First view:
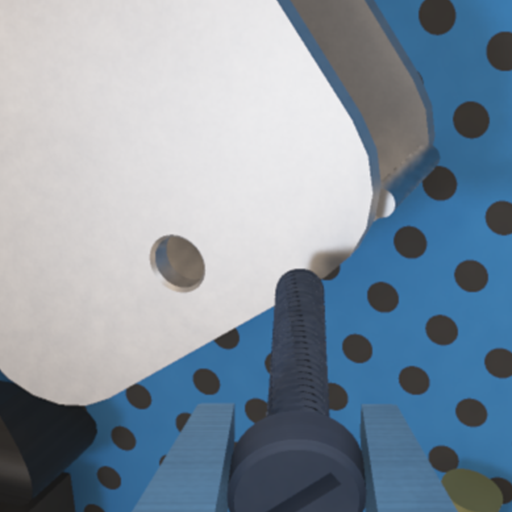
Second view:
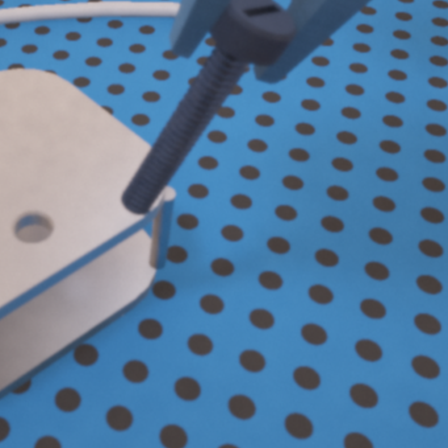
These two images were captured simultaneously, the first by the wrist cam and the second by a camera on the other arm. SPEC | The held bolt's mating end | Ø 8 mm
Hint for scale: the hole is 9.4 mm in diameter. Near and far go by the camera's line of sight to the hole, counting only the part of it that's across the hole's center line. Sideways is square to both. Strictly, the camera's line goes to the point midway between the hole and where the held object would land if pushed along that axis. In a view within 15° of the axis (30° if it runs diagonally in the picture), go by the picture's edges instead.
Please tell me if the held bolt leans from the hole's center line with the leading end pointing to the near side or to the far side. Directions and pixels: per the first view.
Far side
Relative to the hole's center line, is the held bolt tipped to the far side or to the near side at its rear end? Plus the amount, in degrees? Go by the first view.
Near side, 15°
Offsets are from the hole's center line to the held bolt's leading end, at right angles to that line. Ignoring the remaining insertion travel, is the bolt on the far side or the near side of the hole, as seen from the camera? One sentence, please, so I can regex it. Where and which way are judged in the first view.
It is on the near side.
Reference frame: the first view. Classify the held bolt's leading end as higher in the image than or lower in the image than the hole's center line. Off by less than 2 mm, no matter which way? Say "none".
Lower
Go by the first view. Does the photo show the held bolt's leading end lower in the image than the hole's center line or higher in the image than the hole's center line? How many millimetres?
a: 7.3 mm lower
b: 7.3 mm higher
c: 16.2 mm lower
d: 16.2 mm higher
c
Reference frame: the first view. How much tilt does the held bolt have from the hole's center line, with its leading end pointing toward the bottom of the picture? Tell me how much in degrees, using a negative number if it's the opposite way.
-15
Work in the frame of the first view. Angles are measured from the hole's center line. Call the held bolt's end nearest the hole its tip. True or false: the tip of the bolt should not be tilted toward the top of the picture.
True
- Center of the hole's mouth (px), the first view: [177, 264]
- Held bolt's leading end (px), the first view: [299, 289]
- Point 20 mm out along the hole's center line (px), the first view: [114, 308]
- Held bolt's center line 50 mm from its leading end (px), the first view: [297, 470]
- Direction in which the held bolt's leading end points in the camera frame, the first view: [-0.08, -0.44, 0.89]
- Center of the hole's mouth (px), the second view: [32, 226]
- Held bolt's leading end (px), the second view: [134, 203]
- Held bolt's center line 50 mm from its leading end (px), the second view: [244, 36]
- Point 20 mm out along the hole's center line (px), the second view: [27, 168]
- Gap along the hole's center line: 5.6 mm
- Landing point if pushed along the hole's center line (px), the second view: [133, 219]
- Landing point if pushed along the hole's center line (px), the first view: [312, 277]
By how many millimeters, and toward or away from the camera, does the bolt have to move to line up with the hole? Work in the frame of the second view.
2.4 mm toward the camera.
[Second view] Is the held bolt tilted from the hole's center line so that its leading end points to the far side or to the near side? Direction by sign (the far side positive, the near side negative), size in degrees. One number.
0
